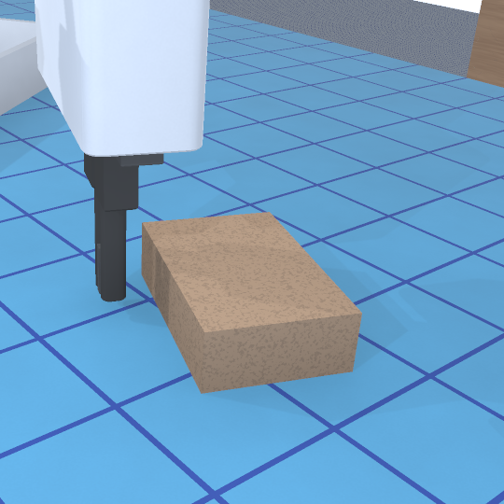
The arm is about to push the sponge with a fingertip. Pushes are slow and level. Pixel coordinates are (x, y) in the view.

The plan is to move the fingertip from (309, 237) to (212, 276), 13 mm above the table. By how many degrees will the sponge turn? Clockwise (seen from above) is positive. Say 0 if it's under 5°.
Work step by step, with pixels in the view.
In the view, it goes mostly left.
The center of mass is at (239, 291).
The push's line passes above the center of mass.
Pushing left, above the center of mass, turns it counterclockwise.
Answer: -26
